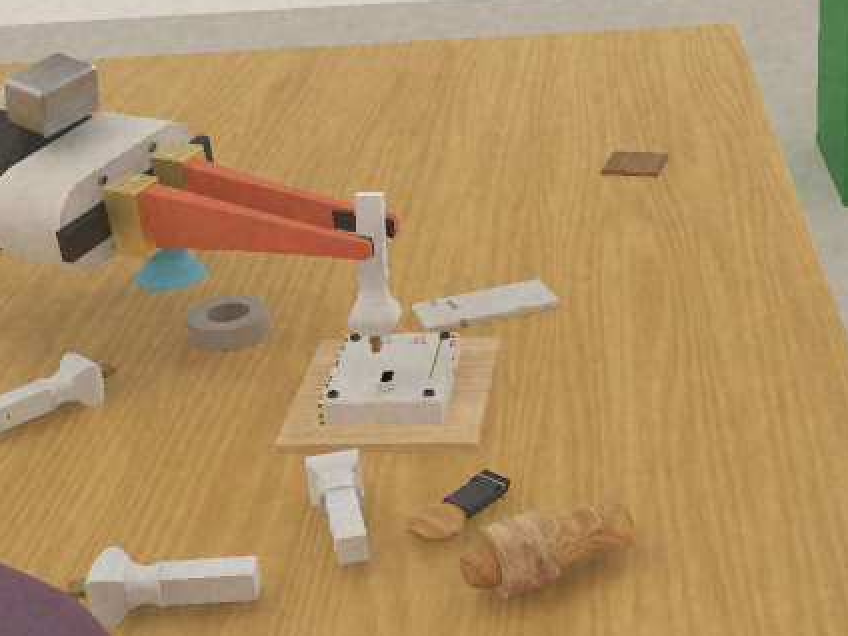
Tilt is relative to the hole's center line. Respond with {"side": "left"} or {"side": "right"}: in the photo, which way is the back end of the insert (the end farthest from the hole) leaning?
{"side": "right"}
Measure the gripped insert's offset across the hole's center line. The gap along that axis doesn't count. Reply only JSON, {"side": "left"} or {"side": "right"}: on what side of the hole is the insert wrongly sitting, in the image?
{"side": "left"}
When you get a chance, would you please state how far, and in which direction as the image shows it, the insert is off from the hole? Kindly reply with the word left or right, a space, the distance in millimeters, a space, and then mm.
left 3 mm
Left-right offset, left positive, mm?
3 mm
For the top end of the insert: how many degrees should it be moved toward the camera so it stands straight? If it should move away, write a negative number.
+12°
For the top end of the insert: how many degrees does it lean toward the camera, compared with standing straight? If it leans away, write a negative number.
-12°
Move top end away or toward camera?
toward
